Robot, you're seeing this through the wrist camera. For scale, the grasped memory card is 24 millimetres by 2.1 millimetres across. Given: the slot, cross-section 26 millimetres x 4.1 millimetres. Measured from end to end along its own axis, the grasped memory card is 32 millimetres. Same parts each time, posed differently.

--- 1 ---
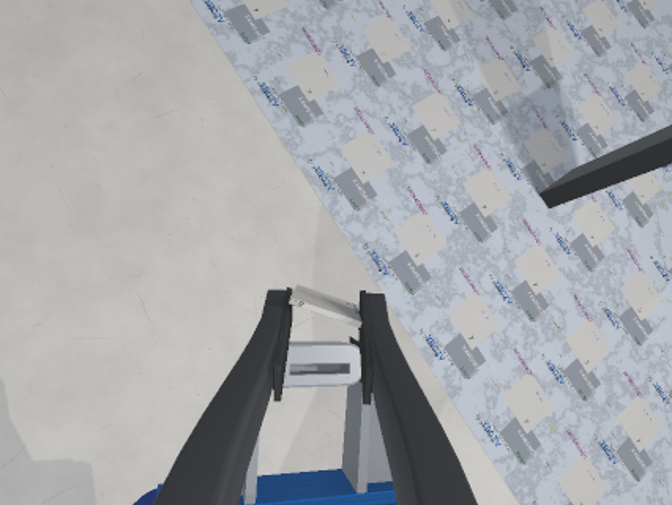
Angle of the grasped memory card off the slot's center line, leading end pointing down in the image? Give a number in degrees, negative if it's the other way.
-13
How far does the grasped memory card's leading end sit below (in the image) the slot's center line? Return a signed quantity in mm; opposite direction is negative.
-28.3
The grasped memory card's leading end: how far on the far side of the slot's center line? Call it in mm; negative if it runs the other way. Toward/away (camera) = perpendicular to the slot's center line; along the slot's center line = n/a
-8.2
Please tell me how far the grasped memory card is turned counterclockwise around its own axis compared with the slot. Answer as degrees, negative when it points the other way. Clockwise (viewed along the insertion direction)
-17
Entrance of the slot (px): (320, 369)

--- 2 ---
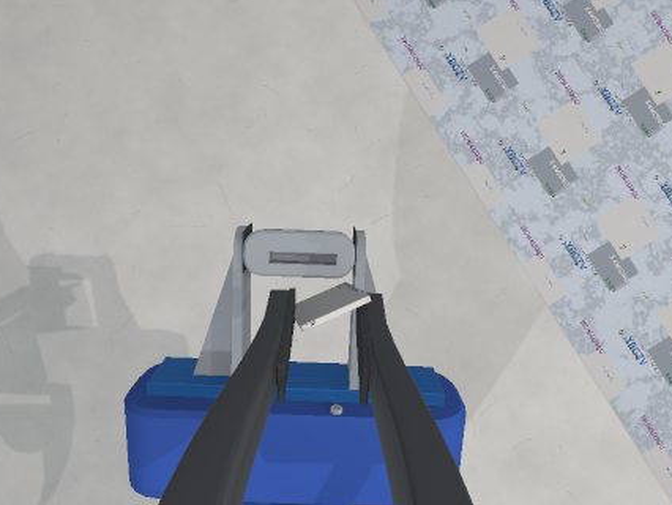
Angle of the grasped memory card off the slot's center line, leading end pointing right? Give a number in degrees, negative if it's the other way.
-12
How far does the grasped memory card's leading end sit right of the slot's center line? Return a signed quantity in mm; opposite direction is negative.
6.1
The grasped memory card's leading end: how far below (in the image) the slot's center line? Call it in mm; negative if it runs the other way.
14.3
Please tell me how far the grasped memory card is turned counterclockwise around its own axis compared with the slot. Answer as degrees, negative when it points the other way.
24
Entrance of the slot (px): (302, 258)

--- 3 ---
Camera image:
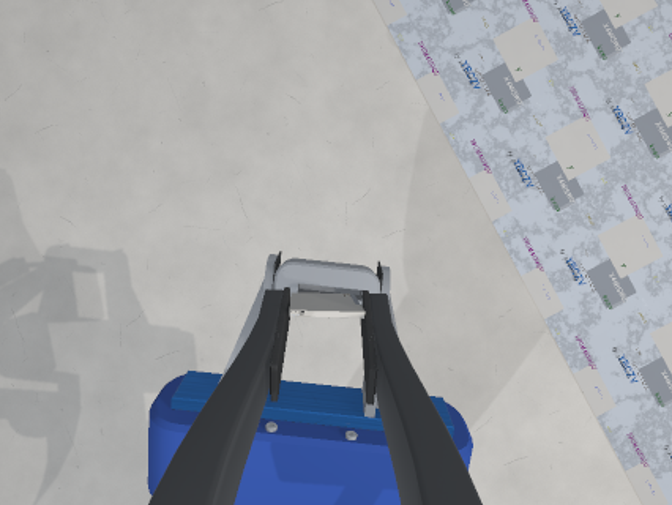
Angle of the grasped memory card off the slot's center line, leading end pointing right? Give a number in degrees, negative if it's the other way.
-4
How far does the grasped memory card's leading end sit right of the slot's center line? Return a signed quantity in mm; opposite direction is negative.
-2.8
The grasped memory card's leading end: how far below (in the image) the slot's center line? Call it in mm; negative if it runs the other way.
-0.5
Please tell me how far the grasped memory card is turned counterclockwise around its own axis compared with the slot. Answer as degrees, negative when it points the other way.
4
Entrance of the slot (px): (330, 292)

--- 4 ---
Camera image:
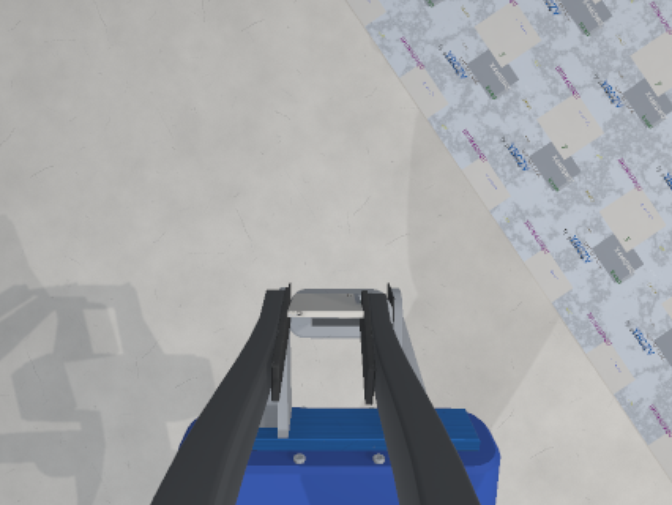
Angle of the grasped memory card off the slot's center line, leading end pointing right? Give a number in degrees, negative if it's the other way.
0
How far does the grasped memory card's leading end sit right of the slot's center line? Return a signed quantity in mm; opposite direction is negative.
-6.9
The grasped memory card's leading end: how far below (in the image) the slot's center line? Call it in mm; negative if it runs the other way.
-12.3
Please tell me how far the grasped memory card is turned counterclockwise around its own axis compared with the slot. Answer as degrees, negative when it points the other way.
0
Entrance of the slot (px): (343, 321)

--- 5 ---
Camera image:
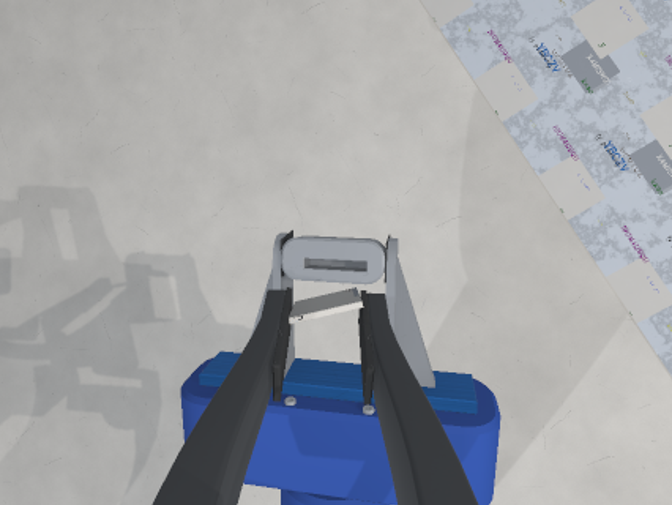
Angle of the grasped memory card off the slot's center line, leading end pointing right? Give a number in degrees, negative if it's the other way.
-10
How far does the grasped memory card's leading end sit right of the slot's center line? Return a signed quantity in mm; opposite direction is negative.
-0.9
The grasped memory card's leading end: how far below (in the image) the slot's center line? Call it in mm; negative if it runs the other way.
10.9
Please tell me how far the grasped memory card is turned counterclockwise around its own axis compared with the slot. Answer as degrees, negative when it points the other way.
15
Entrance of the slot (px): (334, 264)
